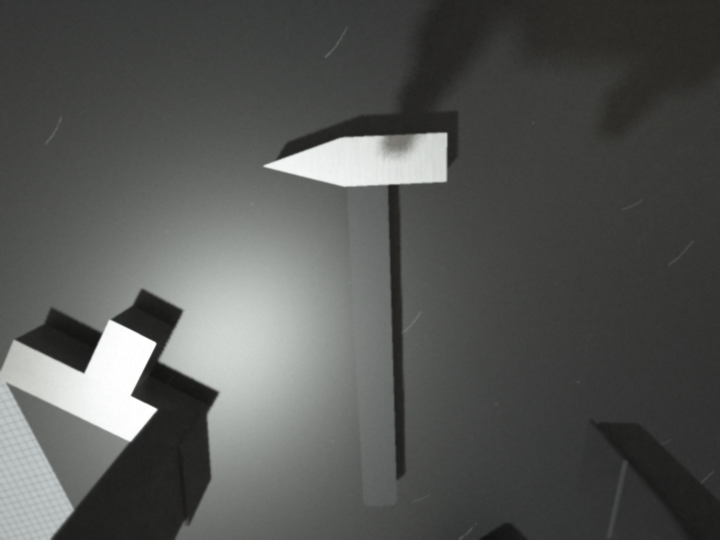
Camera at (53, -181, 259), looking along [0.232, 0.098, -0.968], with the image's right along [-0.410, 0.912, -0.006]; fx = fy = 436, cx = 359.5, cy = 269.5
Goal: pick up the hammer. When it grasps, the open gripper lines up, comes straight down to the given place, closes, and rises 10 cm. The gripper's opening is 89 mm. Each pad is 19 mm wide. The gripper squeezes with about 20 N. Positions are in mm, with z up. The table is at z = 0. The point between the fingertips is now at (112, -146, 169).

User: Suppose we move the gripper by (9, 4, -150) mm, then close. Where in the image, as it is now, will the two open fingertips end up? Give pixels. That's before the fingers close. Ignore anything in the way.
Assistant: (298, 292) and (452, 297)

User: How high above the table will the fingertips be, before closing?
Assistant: 18 mm

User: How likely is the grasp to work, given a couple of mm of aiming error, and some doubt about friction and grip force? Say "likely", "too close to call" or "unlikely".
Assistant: too close to call

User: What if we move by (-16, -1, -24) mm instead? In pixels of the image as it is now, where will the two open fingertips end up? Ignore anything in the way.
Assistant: (254, 343) and (566, 352)

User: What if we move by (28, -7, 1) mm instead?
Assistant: (142, 526) and (498, 536)

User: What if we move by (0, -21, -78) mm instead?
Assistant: (227, 303) and (445, 309)
